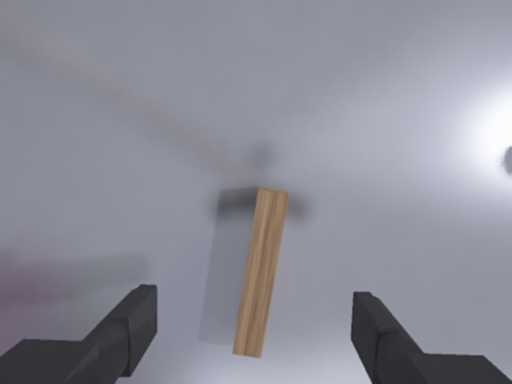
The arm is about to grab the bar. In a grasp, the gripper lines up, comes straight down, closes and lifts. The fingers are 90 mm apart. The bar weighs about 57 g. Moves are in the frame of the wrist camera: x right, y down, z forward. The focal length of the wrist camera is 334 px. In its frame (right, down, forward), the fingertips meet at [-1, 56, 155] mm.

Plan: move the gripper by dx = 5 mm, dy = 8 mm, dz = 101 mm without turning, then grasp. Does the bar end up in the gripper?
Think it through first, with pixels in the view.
Open fingertips: [202, 273] and [320, 277]
Their height above the table: 34 mm
Way in: clear.
Between the pads: nothing. They close 4 mm short of it.
Answer: No.
